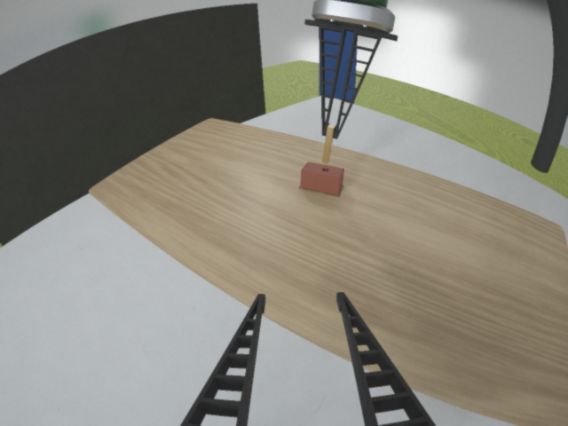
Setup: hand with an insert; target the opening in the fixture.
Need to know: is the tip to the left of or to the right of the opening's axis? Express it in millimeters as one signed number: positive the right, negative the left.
-0.7
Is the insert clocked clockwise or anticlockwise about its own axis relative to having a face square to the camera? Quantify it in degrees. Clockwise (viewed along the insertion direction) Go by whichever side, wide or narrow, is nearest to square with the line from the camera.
Hard to tell from this view: somewhere between 60° clockwise and 12° anticlockwise. A closer look or another angle would help.
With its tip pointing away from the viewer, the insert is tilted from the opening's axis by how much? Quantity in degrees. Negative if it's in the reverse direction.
4
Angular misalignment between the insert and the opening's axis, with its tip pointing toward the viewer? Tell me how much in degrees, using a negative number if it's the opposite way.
-4
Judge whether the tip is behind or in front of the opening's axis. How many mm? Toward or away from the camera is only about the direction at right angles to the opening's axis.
Can't tell exactly from this view: probably between 6.0 mm in front and 6.0 mm behind. I'd look again from closer, or from another side.
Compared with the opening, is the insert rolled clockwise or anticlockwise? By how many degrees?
Unclear from this view: somewhere between 9° clockwise and 63° anticlockwise. I'd look again from closer, or from another side.
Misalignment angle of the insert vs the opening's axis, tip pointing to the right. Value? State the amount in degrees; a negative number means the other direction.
-5
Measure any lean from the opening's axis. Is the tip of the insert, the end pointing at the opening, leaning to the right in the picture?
No
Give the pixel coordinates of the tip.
[325, 161]
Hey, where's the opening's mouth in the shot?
[325, 169]
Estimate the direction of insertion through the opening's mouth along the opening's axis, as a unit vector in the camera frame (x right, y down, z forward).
[0.02, 0.80, 0.60]
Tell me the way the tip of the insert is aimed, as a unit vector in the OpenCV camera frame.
[-0.06, 0.75, 0.66]
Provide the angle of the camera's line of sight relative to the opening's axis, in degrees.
62°
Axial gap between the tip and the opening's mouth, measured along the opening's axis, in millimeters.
11.1 mm
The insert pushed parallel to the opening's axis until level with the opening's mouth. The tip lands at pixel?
[324, 169]
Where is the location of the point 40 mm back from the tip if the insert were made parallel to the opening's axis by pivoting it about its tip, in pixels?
[327, 130]
